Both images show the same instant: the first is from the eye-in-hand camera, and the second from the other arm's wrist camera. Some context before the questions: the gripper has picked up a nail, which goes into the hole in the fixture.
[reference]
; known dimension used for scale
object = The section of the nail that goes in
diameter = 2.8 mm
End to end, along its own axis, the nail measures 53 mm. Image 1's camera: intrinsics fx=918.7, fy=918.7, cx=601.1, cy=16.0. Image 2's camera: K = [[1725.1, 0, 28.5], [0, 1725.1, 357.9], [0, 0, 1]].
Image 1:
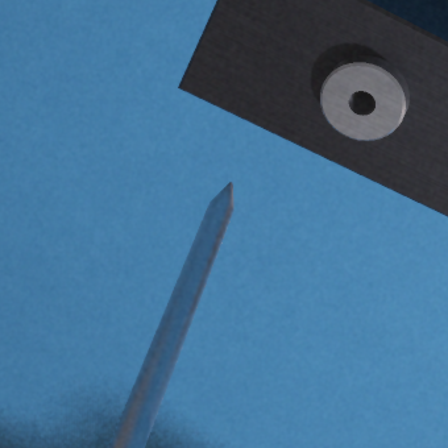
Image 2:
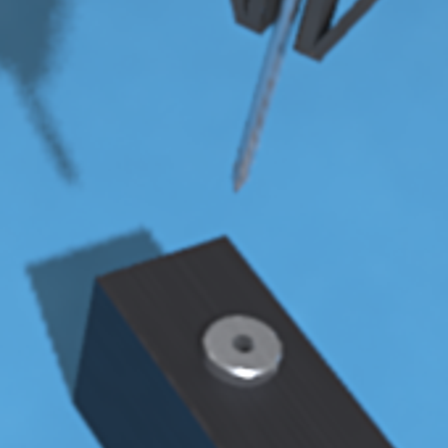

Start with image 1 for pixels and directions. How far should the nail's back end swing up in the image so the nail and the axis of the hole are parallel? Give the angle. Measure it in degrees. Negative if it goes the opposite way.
11
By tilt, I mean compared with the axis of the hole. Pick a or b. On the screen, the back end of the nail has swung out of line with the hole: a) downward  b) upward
a
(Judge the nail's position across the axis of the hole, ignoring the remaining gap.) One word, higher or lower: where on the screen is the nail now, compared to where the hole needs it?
higher
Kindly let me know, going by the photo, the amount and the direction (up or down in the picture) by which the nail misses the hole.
Up, 2 mm
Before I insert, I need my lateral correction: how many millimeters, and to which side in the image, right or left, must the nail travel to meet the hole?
8 mm, right
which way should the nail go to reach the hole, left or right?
right
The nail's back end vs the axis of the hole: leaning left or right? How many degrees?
5 degrees right
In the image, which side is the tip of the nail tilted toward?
Left
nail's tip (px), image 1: (230, 183)
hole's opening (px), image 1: (362, 103)
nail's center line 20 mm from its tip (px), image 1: (177, 319)
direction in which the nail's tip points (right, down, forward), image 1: [-0.08, -0.51, 0.86]
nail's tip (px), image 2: (235, 192)
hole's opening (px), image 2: (243, 343)
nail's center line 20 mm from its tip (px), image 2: (258, 112)
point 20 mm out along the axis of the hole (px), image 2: (268, 257)
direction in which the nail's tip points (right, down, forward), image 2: [-0.06, 0.47, 0.88]
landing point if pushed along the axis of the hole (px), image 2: (204, 311)
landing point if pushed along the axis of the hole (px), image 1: (302, 89)
